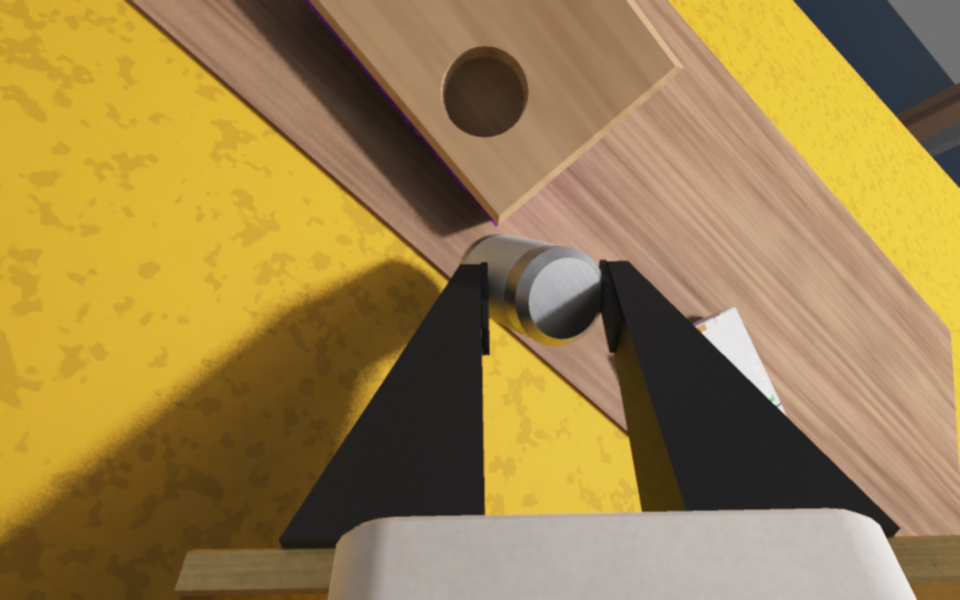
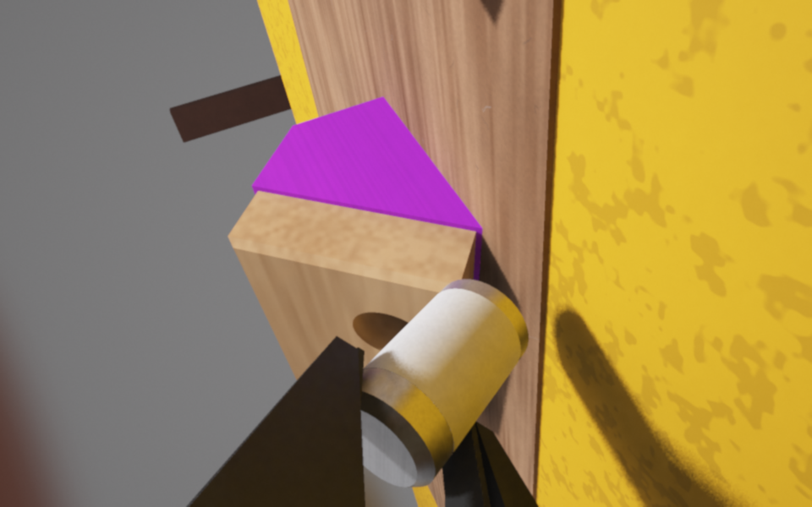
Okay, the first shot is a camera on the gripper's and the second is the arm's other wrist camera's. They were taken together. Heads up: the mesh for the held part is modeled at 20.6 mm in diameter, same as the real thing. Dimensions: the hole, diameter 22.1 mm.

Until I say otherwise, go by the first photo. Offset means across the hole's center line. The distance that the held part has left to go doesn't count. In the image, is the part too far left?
No
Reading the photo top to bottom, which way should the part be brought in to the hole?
Toward the top
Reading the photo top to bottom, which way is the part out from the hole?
Toward the bottom
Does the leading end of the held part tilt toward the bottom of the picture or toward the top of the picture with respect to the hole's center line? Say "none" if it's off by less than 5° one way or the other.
none
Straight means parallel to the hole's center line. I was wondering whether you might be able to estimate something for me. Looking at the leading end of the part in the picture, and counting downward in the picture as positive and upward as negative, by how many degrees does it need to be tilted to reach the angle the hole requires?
-2°
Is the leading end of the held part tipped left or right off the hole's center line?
Left
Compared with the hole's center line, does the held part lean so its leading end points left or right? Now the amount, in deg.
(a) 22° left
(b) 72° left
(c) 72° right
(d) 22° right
a
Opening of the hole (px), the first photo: [484, 92]
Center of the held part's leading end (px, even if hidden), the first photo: [492, 274]
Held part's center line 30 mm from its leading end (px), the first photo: [549, 293]
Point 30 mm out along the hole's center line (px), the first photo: [485, 77]
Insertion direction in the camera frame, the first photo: [0.00, -0.21, 0.98]
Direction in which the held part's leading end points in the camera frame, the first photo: [-0.38, -0.17, 0.91]
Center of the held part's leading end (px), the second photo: [486, 316]
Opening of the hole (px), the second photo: [389, 335]
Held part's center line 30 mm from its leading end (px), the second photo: [401, 417]
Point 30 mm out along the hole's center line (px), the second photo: [351, 438]
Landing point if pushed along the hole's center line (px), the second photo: [496, 280]
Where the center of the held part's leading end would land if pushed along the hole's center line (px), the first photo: [492, 267]
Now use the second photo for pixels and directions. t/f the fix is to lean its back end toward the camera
false
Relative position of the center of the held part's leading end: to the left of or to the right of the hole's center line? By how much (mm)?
Right, 20.2 mm
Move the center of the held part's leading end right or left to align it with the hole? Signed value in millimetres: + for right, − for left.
-20.2
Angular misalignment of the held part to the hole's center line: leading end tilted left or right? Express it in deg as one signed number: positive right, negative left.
+20
